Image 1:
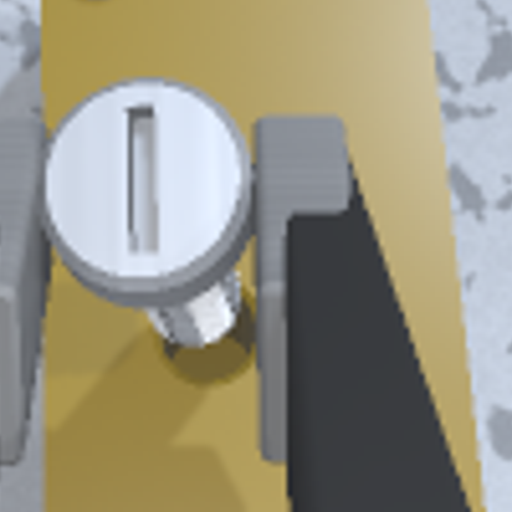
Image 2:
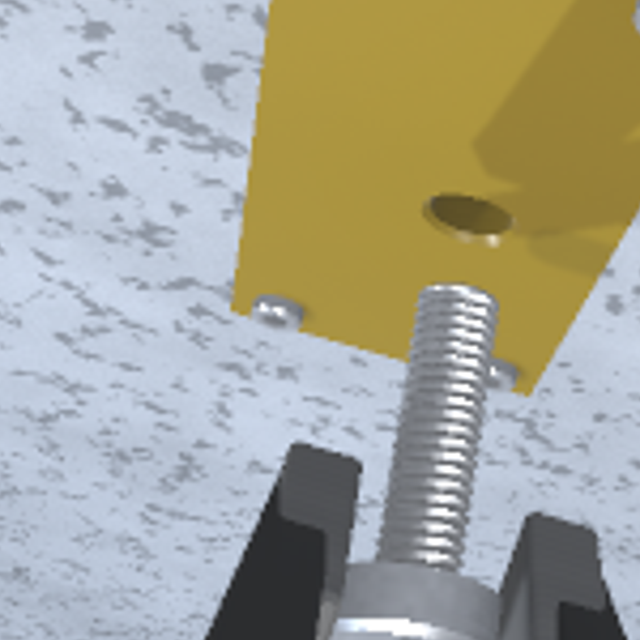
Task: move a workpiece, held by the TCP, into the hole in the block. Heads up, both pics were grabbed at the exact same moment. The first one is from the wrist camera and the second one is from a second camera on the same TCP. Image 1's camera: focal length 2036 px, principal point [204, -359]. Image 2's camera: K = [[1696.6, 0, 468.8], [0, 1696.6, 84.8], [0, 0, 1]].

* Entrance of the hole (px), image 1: [208, 328]
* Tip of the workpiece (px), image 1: [194, 298]
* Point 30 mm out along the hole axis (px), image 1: [201, 229]
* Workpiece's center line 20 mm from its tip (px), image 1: [165, 230]
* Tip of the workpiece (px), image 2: [459, 299]
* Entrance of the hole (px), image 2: [469, 220]
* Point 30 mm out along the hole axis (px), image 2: [393, 516]
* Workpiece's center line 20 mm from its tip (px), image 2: [427, 505]
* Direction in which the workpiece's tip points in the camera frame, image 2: [0.14, -0.85, 0.51]
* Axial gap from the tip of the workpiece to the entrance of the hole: 8.1 mm
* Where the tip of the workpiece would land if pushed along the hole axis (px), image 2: [478, 225]
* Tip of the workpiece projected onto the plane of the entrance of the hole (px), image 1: [196, 322]
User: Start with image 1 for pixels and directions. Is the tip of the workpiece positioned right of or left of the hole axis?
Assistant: Left
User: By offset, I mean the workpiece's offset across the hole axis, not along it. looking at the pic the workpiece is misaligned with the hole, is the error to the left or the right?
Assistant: to the left
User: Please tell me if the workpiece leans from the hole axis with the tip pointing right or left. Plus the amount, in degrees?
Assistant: 5 deg right
